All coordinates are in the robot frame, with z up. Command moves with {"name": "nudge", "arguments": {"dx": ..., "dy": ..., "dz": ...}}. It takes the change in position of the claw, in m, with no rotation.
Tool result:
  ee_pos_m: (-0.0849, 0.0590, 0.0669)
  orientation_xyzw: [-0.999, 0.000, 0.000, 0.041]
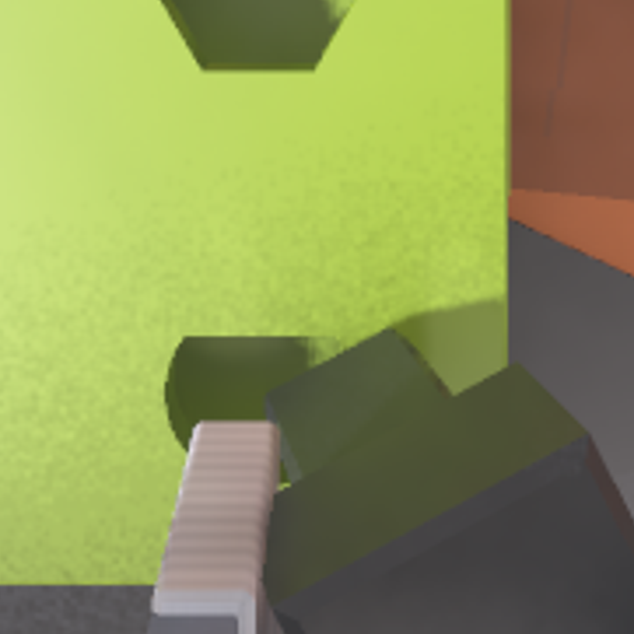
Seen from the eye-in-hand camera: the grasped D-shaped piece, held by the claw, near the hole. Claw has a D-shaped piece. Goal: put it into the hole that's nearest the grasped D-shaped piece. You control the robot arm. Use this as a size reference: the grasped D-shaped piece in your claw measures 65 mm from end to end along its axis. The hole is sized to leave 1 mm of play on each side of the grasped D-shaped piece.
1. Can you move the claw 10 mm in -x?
{"name": "nudge", "arguments": {"dx": -0.0100, "dy": 0.0000, "dz": 0.0000}}
